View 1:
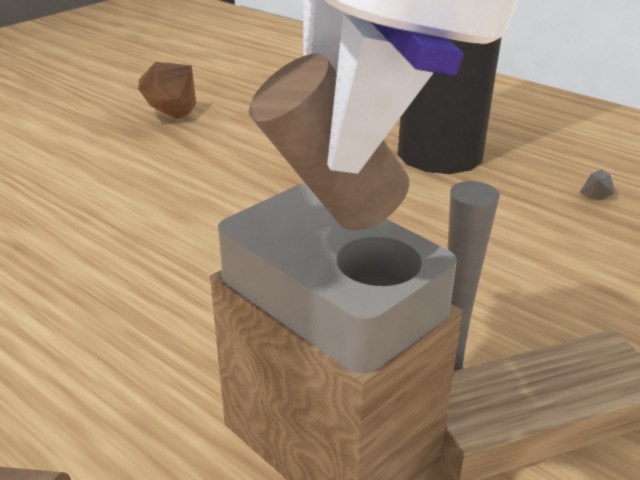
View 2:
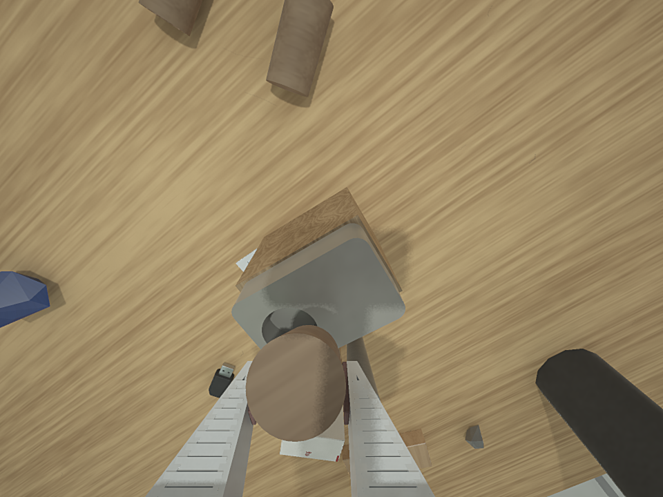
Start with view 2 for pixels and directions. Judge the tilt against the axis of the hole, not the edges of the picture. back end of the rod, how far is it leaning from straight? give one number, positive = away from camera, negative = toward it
-34°

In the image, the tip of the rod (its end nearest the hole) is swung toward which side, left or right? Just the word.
right

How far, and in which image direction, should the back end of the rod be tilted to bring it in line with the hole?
5° to the right

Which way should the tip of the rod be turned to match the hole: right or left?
Left

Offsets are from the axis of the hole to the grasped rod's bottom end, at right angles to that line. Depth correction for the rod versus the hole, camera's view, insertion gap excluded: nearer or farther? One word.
farther

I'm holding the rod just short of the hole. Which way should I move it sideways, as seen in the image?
Left.
